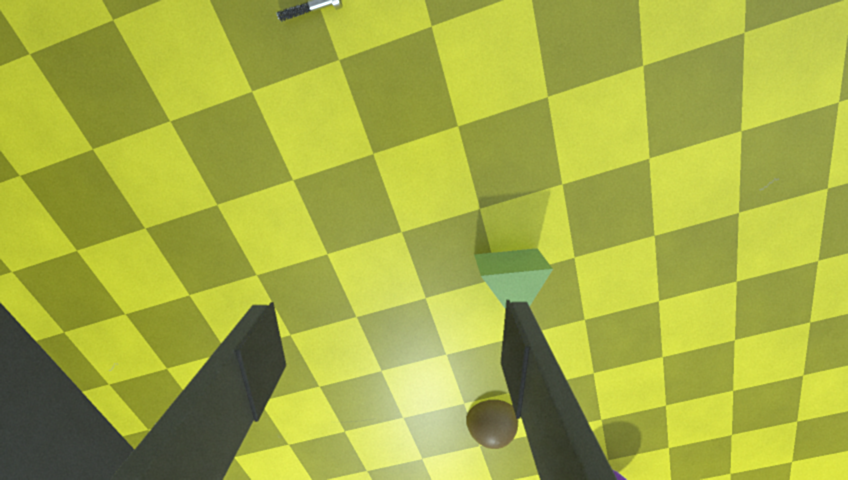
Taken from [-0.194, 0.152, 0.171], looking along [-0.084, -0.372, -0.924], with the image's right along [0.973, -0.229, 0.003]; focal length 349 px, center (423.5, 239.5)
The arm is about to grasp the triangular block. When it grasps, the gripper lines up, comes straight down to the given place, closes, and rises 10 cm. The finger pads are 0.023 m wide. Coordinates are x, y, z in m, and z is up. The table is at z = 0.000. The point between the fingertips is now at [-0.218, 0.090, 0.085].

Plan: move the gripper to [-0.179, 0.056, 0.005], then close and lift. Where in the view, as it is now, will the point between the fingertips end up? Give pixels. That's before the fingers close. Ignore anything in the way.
[491, 275]

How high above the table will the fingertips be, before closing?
0.005 m

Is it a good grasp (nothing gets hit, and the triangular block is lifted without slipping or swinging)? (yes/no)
yes
